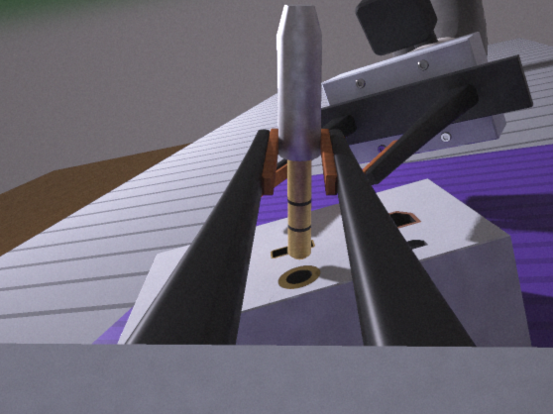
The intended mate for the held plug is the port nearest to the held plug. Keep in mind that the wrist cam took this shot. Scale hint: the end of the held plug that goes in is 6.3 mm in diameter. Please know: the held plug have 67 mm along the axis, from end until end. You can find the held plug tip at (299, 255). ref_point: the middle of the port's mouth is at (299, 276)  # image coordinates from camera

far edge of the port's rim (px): (297, 270)
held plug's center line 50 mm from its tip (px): (299, 77)
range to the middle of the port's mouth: 13.4 cm
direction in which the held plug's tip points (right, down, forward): [0.00, 0.96, 0.28]
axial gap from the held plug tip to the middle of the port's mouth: 3.2 mm
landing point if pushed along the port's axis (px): (302, 265)

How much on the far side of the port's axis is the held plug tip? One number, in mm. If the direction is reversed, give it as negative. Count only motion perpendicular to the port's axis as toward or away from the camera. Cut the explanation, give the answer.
+5.8

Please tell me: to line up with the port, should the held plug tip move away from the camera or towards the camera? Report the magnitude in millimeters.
towards, 5.8 mm

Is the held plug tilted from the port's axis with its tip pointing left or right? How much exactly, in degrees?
left, 12.9°

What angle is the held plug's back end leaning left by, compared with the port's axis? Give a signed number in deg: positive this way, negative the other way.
-12.9

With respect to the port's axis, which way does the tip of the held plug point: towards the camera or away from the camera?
away

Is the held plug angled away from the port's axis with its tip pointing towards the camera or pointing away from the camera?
away
